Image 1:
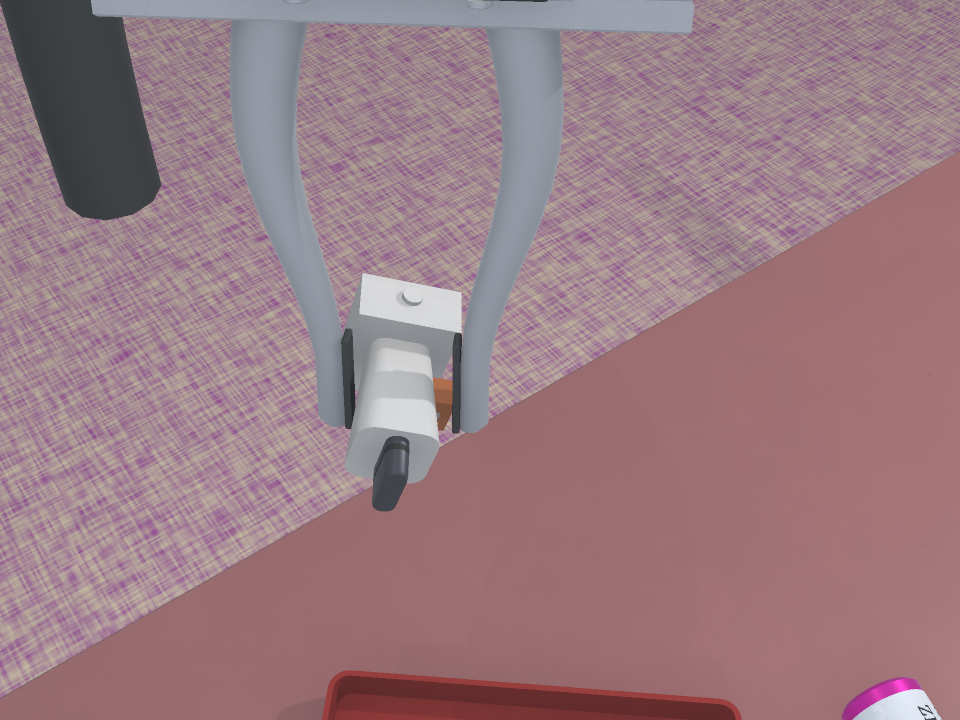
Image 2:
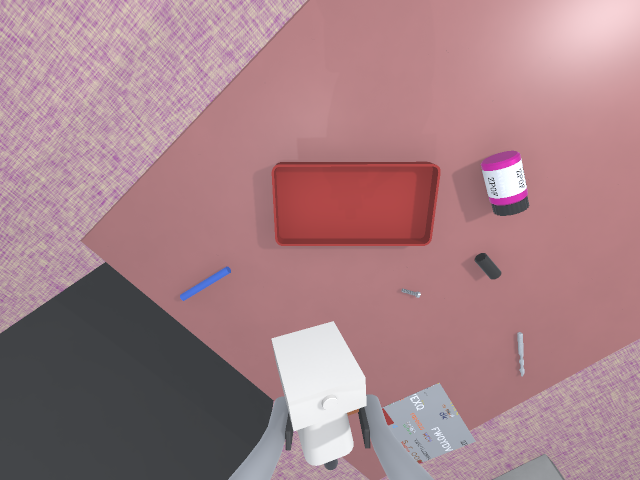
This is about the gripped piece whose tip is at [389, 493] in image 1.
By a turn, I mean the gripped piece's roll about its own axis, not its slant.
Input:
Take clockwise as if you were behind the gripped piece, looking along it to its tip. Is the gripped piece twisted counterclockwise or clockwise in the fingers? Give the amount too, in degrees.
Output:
17 deg counterclockwise
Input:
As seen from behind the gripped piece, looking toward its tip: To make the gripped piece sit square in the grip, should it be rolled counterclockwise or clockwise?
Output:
clockwise
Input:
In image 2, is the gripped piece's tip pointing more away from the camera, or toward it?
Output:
away
